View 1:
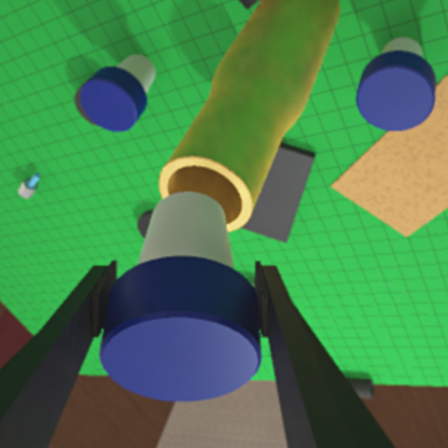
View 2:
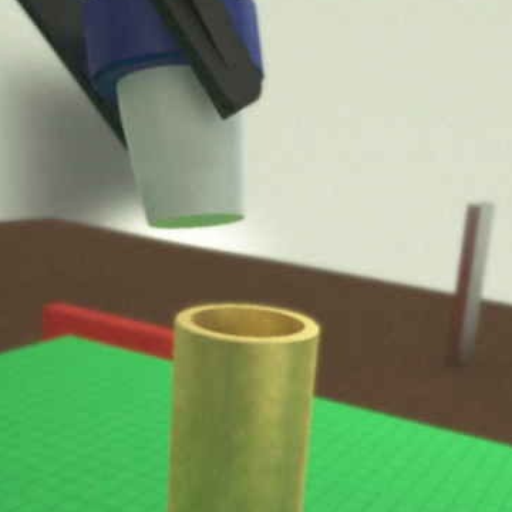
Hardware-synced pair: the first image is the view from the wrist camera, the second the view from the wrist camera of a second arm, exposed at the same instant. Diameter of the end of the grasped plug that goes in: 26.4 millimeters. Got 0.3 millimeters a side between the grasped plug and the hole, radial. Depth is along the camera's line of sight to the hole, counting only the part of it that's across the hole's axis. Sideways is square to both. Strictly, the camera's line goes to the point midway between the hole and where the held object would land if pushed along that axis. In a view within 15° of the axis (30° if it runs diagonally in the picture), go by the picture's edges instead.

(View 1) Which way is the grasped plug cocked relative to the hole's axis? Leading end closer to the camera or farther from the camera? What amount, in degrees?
farther, 8 degrees
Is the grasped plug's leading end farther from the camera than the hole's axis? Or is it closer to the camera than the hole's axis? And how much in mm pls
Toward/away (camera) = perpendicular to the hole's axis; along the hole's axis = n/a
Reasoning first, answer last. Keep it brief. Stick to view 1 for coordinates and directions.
View 1: leading end at [189, 218], hole at [204, 197]
View 2: leading end at [197, 221], hole at [248, 321]
Let g be the gap along the axis, d the offset away from view 1's camera, and s the offset to the right in view 1
s ≈ -1.1 mm
In view 1 it looks 7.7 mm out along the axis: 0.73 g + 0.69 d = 7.7
In view 2 it looks -12.6 mm across the axis (right is positive): 0.98 d - 0.21 s = -12.6
Solving: g = 22.9 mm, d = -13.1 mm
Final answer: closer, 13.1 mm
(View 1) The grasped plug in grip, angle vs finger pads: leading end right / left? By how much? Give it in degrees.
0 degrees
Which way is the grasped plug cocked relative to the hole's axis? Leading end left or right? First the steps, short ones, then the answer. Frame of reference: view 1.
Leading end at [189, 218]
30 mm back along its center line: [184, 303]
If it were straight, that would be at [146, 299]
The difference has a component of 34.8 px right
At about 3.99 px/mm, that's 34.8 / 3.99 = 8.7 mm
Its back end leans asin(8.7 / 30) = 17° that way, so its leading end points left
Final answer: left
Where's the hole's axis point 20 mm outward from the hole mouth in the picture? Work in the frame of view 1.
[182, 238]
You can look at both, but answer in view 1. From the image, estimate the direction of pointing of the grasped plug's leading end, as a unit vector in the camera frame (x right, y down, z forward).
[-0.02, -0.66, 0.75]
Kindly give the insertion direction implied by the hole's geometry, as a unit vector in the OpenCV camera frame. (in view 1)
[0.30, -0.64, 0.71]
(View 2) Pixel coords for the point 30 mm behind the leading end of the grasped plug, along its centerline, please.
[180, 85]
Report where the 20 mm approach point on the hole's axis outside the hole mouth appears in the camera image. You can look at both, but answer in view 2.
[254, 237]
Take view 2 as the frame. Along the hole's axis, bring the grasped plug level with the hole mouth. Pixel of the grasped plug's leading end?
[192, 321]
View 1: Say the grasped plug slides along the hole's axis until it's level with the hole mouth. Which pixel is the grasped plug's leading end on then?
[214, 170]
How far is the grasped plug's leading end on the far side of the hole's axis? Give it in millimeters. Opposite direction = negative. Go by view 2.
-3.3
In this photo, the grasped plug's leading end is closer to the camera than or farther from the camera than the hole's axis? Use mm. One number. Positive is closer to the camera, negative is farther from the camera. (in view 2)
3.3
